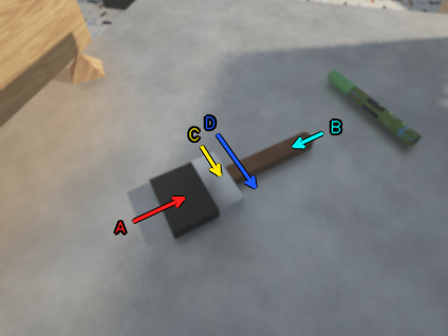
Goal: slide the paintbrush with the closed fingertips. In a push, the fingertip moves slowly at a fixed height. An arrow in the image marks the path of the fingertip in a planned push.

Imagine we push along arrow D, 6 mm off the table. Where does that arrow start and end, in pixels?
From [218, 135] to [254, 186]

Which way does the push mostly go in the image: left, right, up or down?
down

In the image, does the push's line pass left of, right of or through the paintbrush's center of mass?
Right of it

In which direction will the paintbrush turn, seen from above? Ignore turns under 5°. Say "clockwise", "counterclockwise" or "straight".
clockwise
